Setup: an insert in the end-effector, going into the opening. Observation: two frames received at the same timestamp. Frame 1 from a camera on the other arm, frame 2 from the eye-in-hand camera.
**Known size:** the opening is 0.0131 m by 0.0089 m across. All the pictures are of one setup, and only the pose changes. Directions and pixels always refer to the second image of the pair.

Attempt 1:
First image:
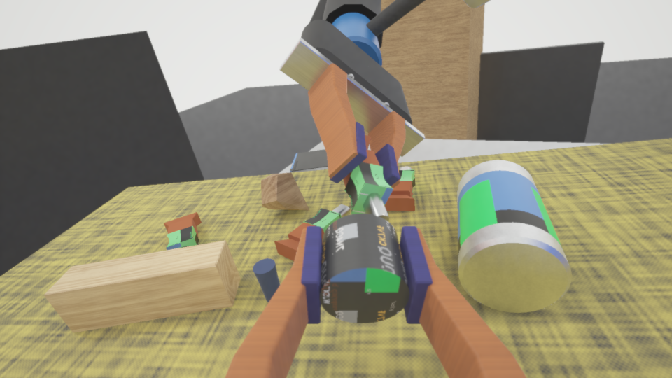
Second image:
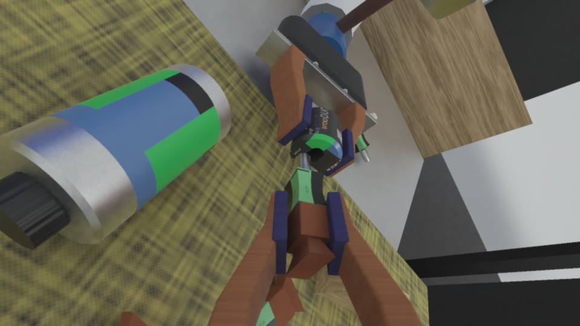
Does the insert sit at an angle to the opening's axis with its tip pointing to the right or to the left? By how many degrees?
7 degrees left
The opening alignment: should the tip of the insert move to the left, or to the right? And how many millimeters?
7 mm right
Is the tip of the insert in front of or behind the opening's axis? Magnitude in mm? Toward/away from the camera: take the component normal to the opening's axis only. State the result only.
5 mm in front
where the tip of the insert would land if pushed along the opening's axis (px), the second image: [303, 148]

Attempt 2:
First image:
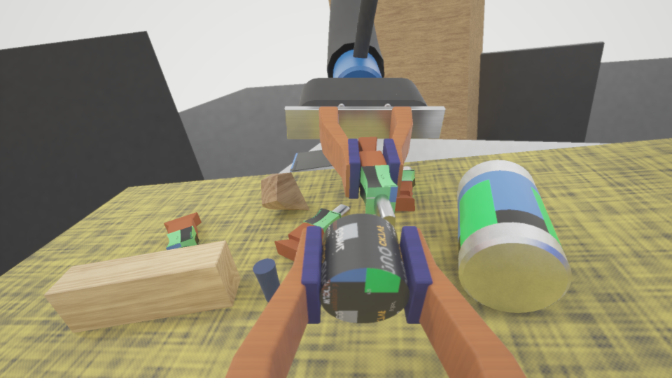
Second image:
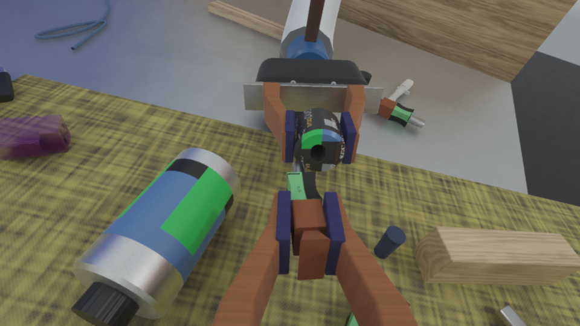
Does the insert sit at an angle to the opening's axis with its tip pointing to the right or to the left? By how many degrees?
5 degrees left
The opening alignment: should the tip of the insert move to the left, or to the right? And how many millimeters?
13 mm right
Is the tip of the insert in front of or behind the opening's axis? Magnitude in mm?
1 mm behind
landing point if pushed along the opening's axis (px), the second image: [297, 156]

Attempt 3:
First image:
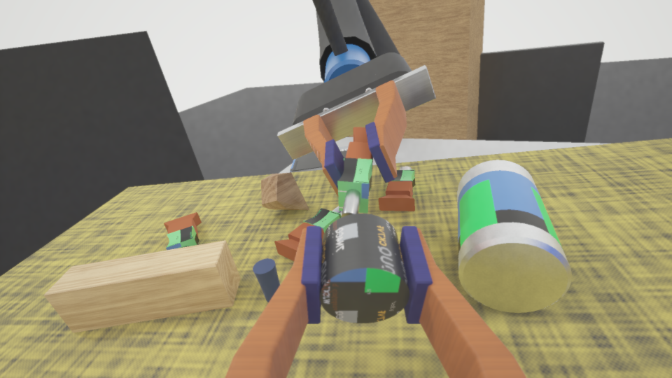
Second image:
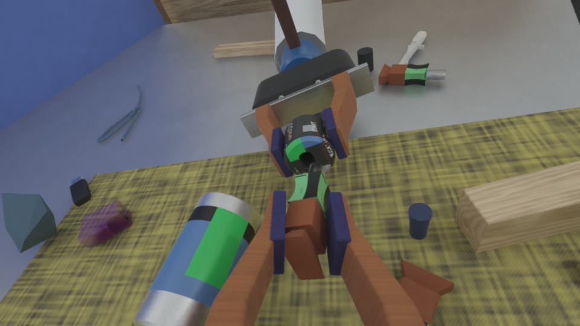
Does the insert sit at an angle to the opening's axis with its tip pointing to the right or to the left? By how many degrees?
10 degrees right
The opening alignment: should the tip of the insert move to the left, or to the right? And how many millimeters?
5 mm left
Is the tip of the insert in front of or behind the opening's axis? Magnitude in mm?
2 mm in front
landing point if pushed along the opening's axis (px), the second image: [316, 157]

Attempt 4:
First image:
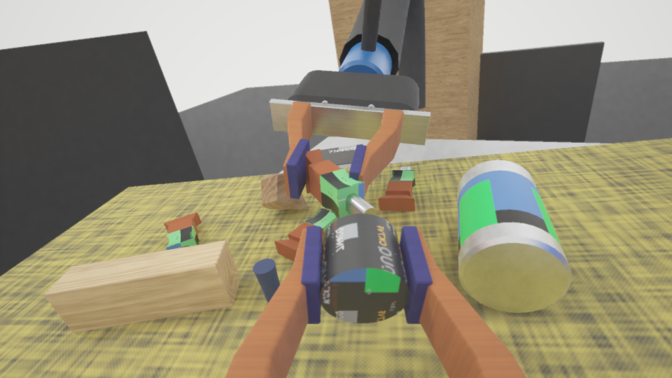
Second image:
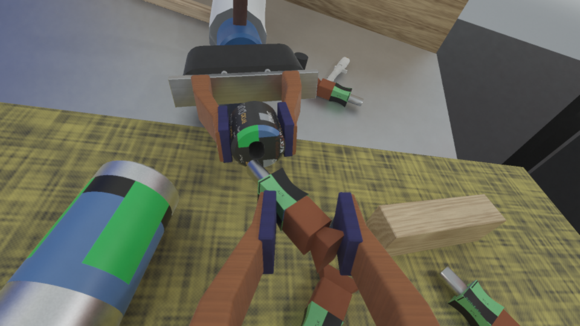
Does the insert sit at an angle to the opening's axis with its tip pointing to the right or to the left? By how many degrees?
28 degrees left
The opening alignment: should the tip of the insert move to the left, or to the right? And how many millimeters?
4 mm right
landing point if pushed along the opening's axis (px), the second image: [249, 151]
